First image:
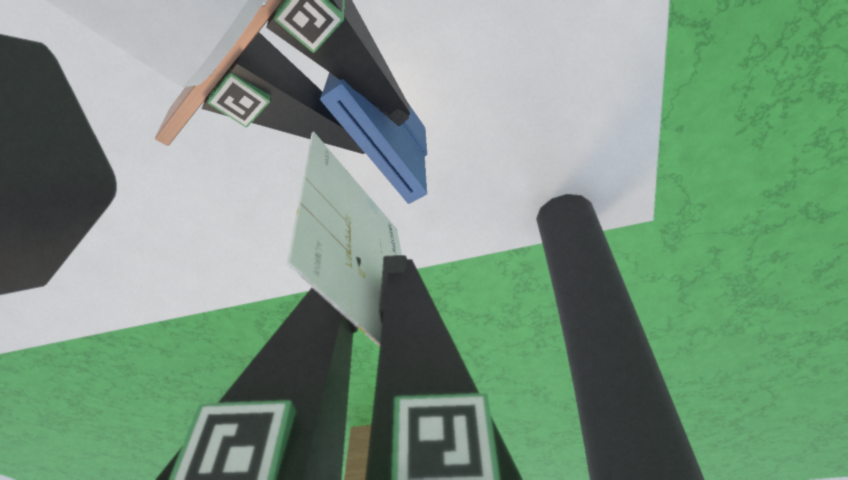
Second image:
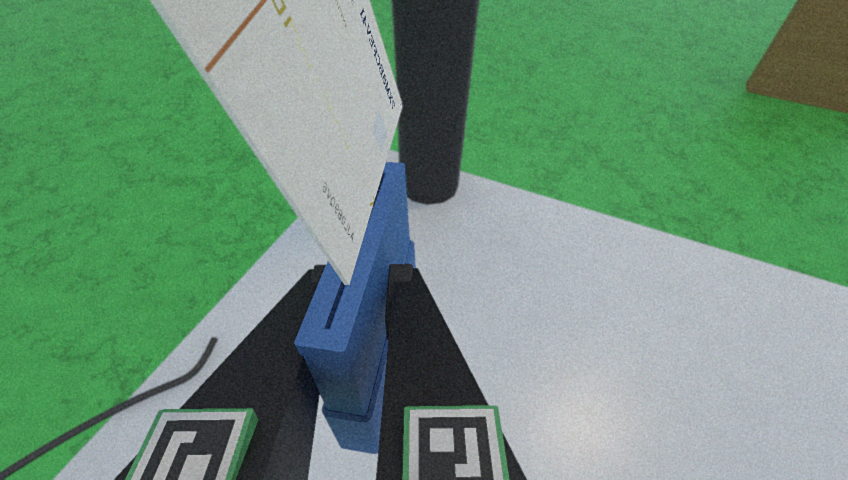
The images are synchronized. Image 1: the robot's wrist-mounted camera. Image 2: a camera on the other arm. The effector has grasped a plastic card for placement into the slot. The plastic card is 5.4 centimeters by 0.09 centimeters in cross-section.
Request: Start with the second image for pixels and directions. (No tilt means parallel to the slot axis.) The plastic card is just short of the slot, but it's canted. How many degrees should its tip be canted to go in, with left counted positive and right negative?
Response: +12.3°

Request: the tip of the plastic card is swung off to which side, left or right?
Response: right

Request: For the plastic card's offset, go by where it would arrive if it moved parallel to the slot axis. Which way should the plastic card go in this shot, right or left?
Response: It should go left.

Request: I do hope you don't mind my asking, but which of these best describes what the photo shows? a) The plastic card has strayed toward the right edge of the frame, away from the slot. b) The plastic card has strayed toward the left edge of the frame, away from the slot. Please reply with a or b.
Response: a

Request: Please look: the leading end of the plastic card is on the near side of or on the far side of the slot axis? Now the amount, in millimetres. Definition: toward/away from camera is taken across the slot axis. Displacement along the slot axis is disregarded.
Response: 4.6 mm to the near side

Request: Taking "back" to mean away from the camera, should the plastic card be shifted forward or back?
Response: back

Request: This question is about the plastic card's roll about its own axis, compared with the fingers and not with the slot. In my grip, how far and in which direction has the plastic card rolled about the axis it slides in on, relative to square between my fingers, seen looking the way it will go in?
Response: 31.2° counterclockwise

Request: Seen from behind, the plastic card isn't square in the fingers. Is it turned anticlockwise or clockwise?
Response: anticlockwise

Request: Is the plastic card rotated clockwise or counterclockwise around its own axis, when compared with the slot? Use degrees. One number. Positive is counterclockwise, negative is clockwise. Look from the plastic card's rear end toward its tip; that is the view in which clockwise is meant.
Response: 0.4
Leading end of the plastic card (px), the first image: [357, 184]
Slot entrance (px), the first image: [378, 150]
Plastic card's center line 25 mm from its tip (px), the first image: [359, 213]
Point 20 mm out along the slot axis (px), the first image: [376, 176]
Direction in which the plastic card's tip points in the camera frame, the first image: [-0.15, -0.53, 0.83]
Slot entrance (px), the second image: [359, 237]
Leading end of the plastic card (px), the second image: [378, 180]
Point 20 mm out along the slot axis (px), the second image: [347, 177]
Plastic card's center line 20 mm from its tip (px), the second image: [345, 101]
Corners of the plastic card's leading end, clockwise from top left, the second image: [398, 109], [401, 109], [351, 279], [347, 279]
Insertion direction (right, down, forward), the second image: [0.03, 0.68, 0.74]
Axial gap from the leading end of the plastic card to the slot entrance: 21.5 mm
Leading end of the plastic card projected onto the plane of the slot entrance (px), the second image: [387, 246]
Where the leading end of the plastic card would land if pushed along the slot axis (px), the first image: [361, 156]

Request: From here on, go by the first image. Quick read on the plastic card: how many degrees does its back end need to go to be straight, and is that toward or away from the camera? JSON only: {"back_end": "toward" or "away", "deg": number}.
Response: {"back_end": "away", "deg": 11.2}

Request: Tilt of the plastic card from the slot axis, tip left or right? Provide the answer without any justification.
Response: Left

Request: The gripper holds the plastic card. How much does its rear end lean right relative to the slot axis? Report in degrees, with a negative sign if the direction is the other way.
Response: 5.0
